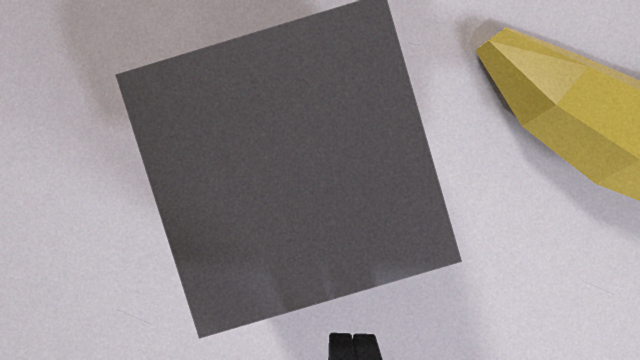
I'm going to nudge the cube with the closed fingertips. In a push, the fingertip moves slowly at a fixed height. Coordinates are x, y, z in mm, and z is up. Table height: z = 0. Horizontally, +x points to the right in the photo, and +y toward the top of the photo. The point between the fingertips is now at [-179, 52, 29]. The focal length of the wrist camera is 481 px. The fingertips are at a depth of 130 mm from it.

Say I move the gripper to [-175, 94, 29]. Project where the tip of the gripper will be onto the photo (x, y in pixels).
[366, 193]

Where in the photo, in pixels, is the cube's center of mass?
[297, 165]

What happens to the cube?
It slides, and turns counterclockwise by about 20° (seen from above).
